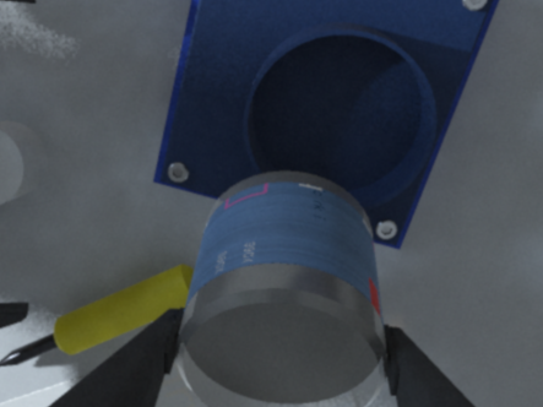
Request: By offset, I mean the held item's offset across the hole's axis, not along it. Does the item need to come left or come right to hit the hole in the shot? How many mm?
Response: Right, 14.8 mm
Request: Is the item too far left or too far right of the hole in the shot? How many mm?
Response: Left, 14.8 mm
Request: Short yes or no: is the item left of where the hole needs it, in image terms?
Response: Yes
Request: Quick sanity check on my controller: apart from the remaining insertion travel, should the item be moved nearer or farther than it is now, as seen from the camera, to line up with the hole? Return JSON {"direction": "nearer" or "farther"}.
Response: {"direction": "nearer"}
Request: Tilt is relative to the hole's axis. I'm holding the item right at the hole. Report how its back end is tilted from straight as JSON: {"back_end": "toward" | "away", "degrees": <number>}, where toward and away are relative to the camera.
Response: {"back_end": "away", "degrees": 13}
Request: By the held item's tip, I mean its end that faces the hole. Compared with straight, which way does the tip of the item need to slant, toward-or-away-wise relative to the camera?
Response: Away from the camera
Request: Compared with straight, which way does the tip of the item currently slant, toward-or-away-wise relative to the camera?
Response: Toward the camera
